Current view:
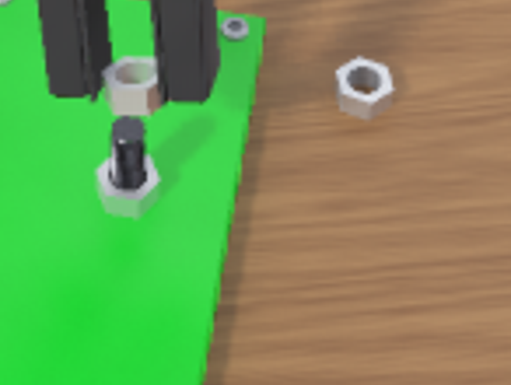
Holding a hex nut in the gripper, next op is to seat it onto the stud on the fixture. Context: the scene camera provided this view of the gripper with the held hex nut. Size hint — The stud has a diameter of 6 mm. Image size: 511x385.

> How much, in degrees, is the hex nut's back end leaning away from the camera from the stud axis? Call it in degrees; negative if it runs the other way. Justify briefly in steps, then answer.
If it were straight, the hex nut would be seen about 41° from end-on
It's seen about 58° from end-on
Its back end leans 58 - 41 = 17° away from the camera, so its bottom points towards the camera
Answer: 17
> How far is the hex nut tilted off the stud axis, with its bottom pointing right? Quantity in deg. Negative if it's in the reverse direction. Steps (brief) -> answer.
Bottom at (137,100)
10 mm back along its center line: (132,46)
If it were straight, that would be at (138,57)
The difference has a component of 6.7 px left
At about 6.34 px/mm, that's 6.7 / 6.34 = 1.1 mm
Its back end leans asin(1.1 / 10) = 6° that way, so its bottom points right
Answer: 6
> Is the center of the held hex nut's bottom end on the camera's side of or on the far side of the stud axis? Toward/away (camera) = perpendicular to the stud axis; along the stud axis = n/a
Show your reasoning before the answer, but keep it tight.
Bottom at (137,100), stud at (128,127)
Gap along the axis ≈ 10.0 mm
Pushed straight on, it lands at (137,141)
Its miss has a component of 13.6 px towards the camera
Scale that way ≈ 4.81 px/mm
Offset = 13.6 / 4.81 = 2.8 mm
Answer: camera's side
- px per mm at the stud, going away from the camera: 4.8
